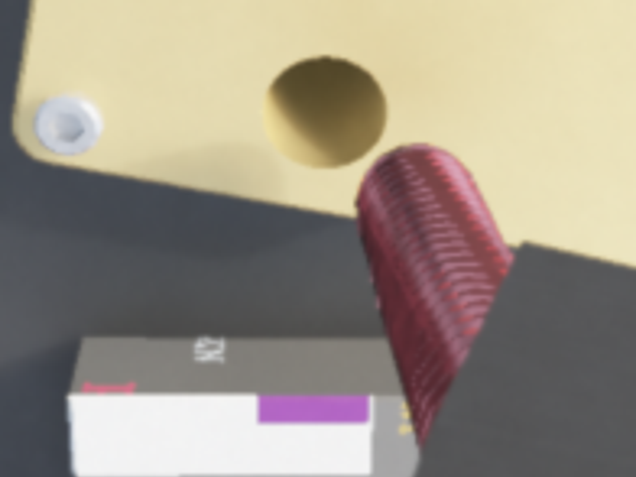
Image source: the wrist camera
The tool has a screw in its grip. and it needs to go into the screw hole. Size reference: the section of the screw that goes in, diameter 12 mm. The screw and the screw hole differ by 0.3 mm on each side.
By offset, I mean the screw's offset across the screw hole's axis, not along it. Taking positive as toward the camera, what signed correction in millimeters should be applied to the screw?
+3 mm
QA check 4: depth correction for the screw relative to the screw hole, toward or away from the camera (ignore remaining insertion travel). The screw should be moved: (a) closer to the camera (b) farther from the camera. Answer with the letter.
a
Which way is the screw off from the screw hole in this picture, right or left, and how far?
Right, 9 mm
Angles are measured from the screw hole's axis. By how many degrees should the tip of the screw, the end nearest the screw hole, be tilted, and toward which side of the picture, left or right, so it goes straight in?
5° to the right
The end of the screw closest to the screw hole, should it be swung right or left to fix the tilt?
It should be swung right.
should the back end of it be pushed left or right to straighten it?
left
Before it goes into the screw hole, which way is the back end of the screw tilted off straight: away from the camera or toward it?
The back end is tilted 9° toward the camera.
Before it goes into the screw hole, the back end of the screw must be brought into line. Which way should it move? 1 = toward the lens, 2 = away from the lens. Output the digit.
2
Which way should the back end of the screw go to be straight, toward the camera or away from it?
Away from the camera, by 9°.
